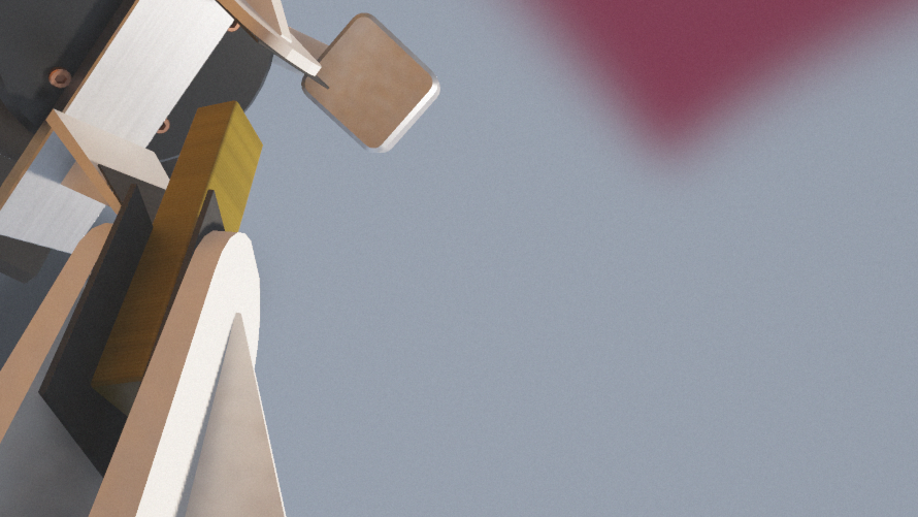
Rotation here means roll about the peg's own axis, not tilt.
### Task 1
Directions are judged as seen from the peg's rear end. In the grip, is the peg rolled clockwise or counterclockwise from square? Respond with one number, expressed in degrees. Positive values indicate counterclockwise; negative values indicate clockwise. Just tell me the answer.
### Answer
+18.3
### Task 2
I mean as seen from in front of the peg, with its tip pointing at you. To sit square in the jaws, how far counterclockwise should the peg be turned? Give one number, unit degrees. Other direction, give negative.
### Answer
+18.3
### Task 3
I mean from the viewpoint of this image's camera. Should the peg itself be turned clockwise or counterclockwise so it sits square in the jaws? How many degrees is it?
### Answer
clockwise, 18.3 degrees
